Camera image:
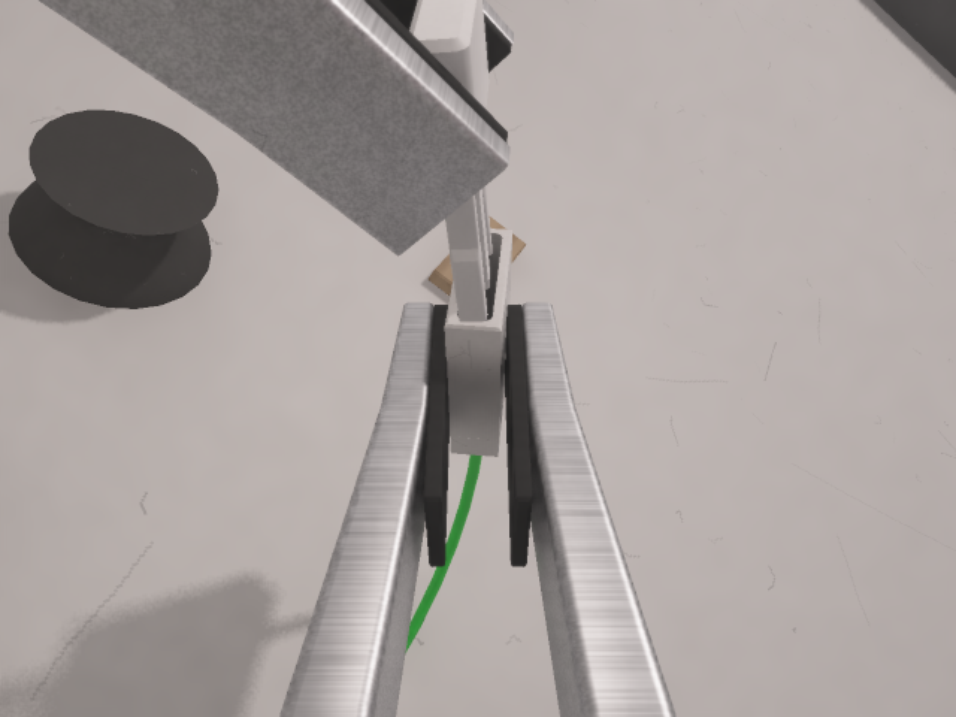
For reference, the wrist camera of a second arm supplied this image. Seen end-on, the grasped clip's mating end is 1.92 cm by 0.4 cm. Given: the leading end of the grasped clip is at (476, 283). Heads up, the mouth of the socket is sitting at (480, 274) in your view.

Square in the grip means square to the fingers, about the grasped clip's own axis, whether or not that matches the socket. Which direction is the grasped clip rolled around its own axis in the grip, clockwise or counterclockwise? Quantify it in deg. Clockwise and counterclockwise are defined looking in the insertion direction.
1° clockwise
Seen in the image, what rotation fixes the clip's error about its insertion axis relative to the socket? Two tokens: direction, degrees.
clockwise 2
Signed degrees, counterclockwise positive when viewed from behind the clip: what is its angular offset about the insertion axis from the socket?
+2
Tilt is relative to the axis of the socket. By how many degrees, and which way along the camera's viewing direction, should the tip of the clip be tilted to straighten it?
3° away from the camera
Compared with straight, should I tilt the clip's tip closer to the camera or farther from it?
Farther from the camera.
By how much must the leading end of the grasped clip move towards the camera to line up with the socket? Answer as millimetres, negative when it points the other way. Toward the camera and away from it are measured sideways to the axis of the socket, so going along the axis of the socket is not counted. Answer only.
-3.7
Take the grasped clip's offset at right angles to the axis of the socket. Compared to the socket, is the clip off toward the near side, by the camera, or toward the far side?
Toward the near side, 3.7 mm.
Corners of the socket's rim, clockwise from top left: (470, 231), (502, 233), (492, 321), (456, 319)
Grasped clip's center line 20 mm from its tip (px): (463, 168)
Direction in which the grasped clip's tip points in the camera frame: [0.09, 0.70, 0.71]
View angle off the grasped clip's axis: 50°
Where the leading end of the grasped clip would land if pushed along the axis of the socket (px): (476, 290)
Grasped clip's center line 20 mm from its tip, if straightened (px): (475, 171)
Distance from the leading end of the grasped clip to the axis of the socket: 3.7 mm
